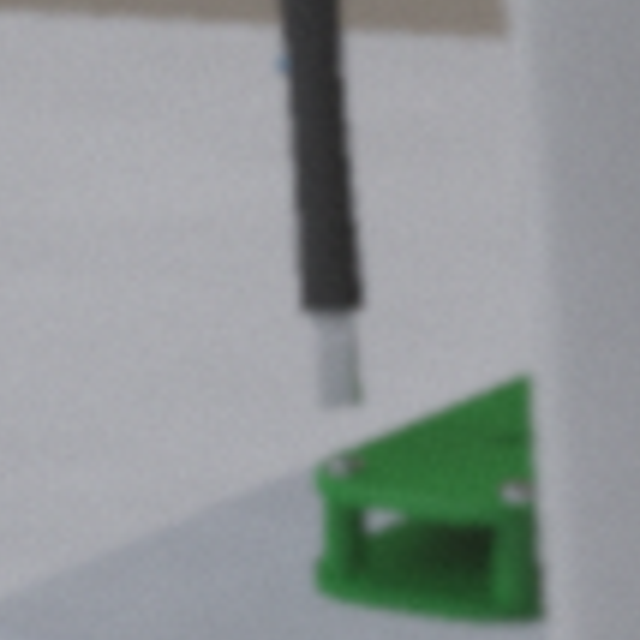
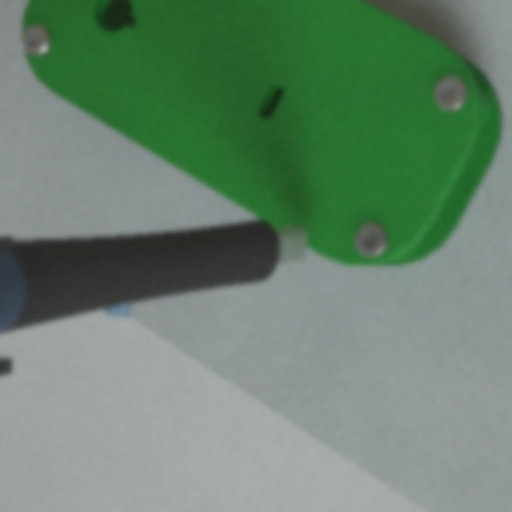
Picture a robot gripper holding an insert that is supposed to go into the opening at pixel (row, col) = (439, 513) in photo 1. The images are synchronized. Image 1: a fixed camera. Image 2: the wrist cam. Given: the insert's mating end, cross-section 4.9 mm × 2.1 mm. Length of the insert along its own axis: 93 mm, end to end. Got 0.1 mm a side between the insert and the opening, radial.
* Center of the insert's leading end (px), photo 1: (340, 406)
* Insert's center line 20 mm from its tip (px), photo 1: (326, 231)
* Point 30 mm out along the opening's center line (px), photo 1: (516, 179)
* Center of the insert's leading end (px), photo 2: (299, 245)
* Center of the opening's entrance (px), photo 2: (270, 101)
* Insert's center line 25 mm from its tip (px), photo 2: (198, 259)
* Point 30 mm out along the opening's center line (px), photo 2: (145, 61)
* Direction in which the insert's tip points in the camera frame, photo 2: [0.21, 0.00, 0.98]
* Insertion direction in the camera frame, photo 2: [0.21, 0.08, 0.97]
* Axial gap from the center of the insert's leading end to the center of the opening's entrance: 5.5 mm
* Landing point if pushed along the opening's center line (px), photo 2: (316, 246)
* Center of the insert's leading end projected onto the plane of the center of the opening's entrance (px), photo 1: (339, 454)

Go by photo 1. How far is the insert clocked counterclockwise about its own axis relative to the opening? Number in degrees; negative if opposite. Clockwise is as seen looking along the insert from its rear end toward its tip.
23

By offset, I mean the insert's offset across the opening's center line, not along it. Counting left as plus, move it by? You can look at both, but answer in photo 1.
-19.4 mm

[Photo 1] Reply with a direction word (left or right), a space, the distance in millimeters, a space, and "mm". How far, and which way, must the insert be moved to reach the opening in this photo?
right 19.4 mm

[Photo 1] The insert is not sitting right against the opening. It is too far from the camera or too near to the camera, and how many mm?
Too near to the camera, by 7.1 mm.

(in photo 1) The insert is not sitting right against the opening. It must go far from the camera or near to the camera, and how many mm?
Far from the camera, by 7.1 mm.

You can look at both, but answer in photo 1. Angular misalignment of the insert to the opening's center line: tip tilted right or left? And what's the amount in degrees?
4° right

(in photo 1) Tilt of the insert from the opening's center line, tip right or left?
Right

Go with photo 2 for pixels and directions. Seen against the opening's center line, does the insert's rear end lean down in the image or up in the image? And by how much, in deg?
4° down

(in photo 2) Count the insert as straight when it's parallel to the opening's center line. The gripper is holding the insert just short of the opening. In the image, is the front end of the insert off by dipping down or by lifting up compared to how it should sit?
up

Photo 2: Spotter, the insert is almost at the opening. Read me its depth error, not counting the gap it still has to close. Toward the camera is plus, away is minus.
+10.6 mm

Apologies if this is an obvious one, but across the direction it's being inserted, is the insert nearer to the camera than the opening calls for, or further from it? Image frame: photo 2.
nearer
